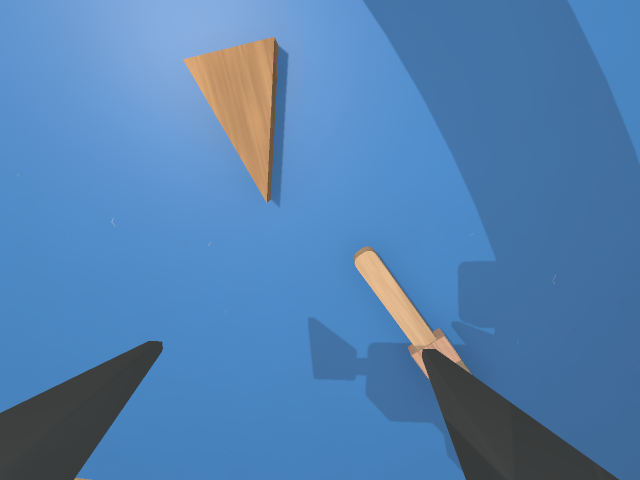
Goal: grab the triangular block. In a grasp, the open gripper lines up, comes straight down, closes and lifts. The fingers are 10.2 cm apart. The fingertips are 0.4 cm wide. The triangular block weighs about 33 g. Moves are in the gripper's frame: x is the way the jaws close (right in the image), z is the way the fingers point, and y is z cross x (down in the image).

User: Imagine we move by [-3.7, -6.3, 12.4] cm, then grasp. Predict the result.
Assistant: It's held firmly, and lifts cleanly.
